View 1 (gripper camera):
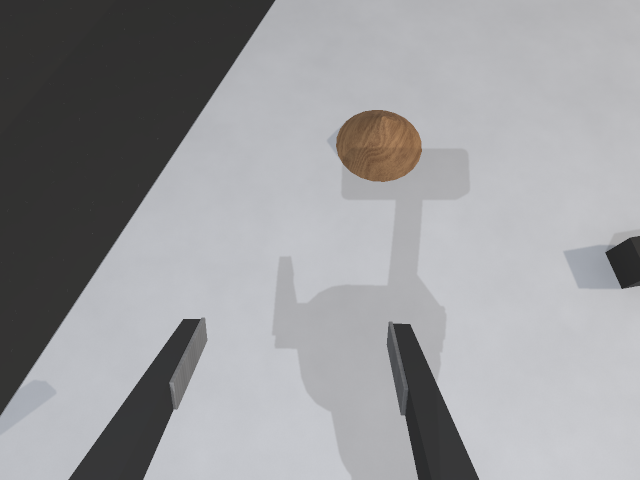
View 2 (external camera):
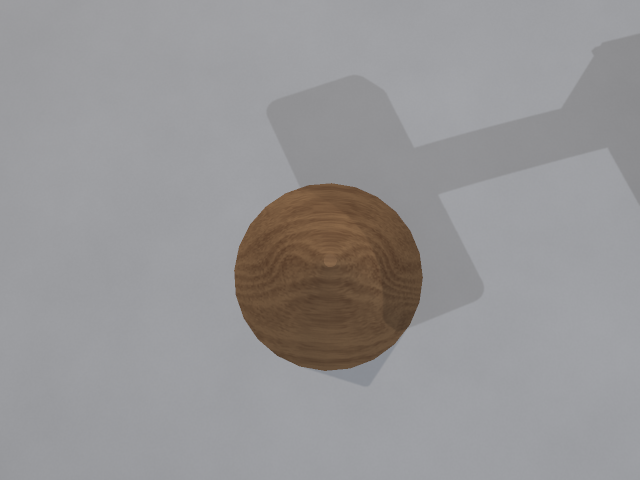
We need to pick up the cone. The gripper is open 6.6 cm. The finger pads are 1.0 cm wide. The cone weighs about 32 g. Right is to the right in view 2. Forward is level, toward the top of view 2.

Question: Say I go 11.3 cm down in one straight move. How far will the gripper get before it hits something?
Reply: All the way
